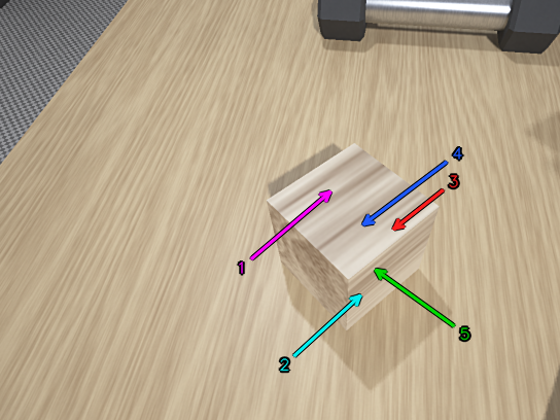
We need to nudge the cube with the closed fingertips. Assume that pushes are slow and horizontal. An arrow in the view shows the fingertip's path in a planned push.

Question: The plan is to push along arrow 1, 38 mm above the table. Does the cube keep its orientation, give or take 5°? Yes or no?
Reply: No
